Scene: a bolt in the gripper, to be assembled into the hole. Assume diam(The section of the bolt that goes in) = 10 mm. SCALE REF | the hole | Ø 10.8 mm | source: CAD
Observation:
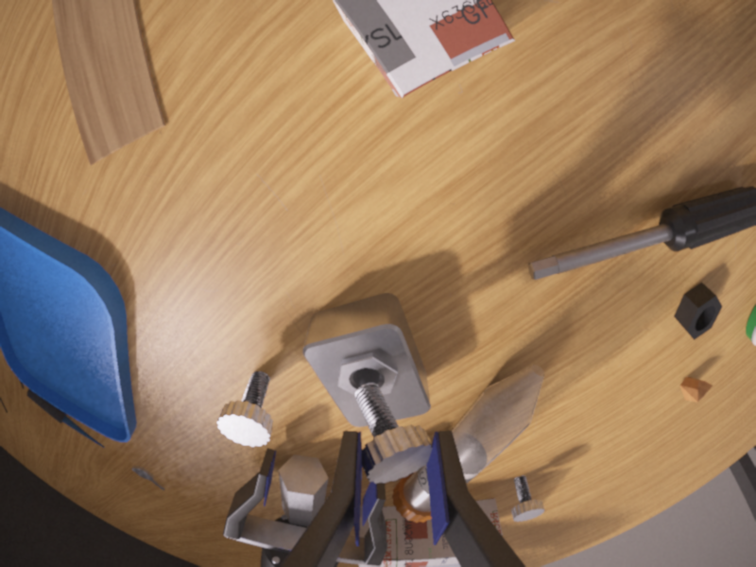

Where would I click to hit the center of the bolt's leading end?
[366, 390]
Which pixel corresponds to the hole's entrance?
[366, 380]
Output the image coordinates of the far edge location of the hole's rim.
[366, 389]
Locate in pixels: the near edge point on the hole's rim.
[367, 370]
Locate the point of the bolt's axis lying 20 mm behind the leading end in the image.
[386, 433]
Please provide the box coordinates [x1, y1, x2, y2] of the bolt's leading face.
[354, 382, 378, 398]
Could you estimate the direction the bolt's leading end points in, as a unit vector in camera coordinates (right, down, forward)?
[-0.36, -0.55, 0.75]
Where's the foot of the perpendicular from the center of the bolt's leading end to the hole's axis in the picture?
[366, 385]
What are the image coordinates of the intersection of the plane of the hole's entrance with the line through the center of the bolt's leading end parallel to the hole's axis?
[367, 385]
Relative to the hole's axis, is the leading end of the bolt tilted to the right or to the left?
Left
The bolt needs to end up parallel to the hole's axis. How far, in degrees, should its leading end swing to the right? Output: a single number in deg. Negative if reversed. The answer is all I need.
22
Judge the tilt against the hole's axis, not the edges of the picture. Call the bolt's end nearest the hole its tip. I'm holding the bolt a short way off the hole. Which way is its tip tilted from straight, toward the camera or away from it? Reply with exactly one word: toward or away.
toward
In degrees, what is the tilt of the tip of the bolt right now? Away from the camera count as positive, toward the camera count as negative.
-3°
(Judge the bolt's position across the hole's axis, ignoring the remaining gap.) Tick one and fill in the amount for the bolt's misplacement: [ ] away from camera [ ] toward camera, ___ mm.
Away from camera, 3.1 mm
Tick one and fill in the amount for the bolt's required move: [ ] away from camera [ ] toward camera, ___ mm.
Toward camera, 3.1 mm
